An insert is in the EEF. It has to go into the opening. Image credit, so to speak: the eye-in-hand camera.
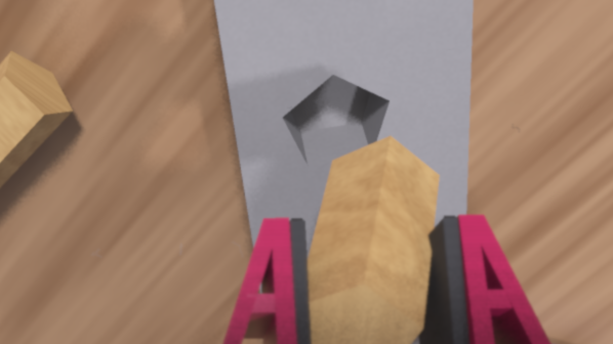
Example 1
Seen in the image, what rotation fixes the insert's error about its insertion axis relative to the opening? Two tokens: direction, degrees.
anticlockwise 9

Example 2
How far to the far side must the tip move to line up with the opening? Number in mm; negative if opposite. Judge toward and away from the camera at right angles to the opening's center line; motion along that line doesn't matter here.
3.7

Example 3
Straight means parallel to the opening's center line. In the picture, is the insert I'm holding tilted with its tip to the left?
No

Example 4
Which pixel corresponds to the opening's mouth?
[336, 124]

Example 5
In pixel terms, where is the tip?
[383, 181]

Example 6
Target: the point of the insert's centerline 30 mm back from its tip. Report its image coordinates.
[357, 324]

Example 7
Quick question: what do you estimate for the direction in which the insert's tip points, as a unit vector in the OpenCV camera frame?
[0.25, -0.66, 0.70]

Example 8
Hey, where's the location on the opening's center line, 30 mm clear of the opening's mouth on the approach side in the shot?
[365, 231]

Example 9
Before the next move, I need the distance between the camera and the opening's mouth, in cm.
16.3 cm

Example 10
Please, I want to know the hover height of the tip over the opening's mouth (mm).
24.5 mm

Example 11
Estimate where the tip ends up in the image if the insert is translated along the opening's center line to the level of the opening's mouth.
[357, 98]

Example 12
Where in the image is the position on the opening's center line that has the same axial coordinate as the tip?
[359, 208]
